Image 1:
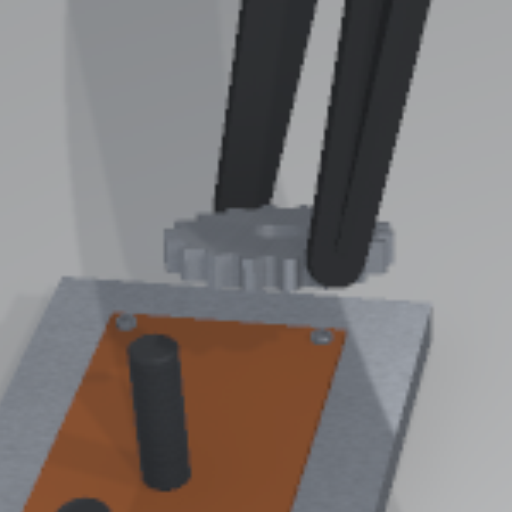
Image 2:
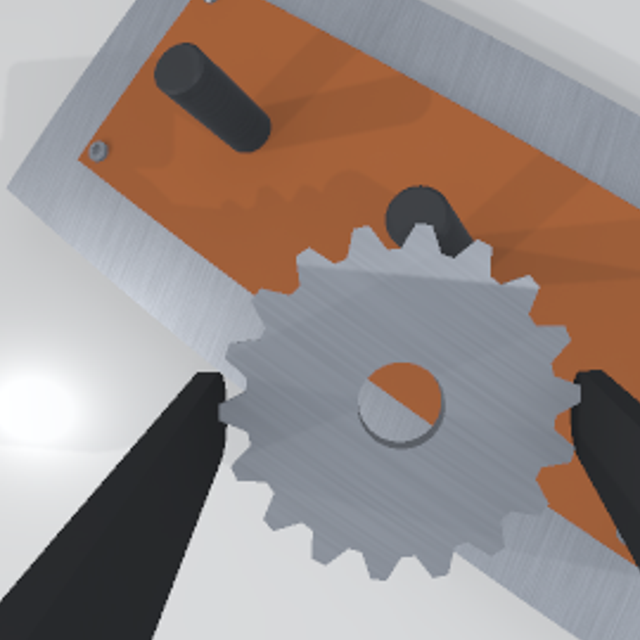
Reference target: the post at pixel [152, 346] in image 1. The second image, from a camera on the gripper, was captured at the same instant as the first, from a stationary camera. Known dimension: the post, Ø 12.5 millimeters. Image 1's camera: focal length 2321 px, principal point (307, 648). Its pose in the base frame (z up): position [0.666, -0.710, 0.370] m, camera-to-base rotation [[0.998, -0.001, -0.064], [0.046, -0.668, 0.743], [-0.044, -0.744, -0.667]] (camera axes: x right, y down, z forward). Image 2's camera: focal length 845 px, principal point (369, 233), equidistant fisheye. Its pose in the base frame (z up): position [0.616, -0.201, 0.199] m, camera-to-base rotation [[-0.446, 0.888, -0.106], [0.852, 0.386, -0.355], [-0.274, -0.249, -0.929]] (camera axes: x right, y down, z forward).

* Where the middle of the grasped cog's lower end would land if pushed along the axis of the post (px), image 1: (281, 308)
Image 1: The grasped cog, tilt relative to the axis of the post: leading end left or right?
Left
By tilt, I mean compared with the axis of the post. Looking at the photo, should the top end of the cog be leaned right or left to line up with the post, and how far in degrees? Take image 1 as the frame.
Left, 3°
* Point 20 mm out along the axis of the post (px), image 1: (145, 275)
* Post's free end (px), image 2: (417, 216)
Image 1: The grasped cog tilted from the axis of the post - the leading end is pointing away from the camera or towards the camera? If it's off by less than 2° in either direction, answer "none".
Towards
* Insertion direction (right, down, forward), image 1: [0.04, 0.74, 0.67]
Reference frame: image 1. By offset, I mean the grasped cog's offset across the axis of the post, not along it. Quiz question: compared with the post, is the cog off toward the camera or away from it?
Away from it
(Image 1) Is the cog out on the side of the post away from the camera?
Yes
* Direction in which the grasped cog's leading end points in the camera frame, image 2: [0.00, 0.10, 0.99]
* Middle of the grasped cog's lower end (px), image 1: (279, 262)
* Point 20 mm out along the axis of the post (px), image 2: (389, 183)
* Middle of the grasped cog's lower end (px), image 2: (399, 400)
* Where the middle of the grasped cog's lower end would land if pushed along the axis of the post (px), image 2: (417, 405)
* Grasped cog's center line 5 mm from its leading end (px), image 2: (401, 404)
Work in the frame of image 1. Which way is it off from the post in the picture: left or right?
Right
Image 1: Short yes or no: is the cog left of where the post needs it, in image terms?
No
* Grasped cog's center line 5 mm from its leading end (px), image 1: (278, 242)
